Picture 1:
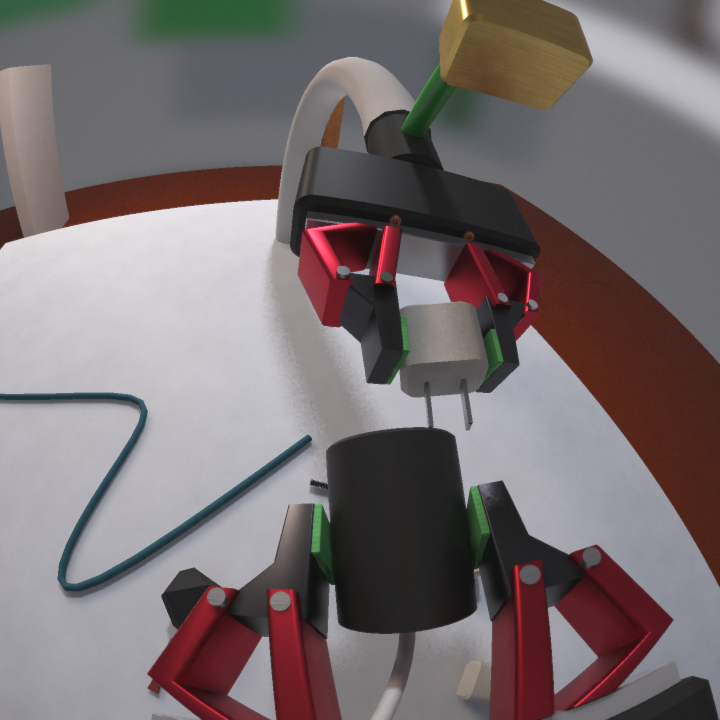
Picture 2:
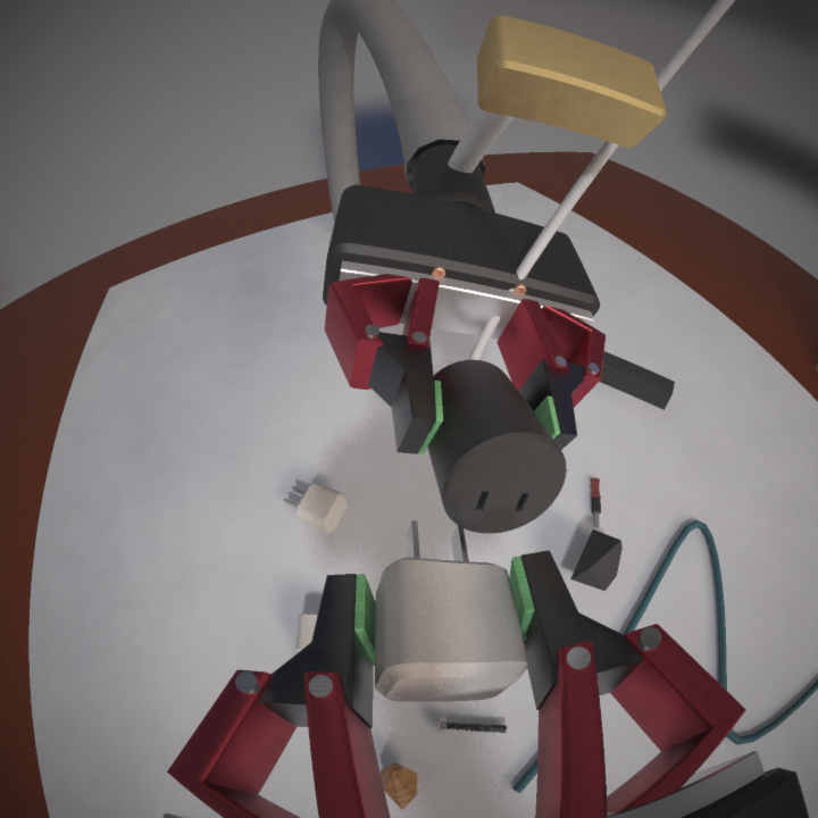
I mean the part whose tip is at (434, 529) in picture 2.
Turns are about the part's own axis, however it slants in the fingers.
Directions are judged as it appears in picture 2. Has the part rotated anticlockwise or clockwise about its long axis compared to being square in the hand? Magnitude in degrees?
Clockwise, 19 degrees
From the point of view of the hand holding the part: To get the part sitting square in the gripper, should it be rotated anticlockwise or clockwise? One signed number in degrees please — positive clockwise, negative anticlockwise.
-19
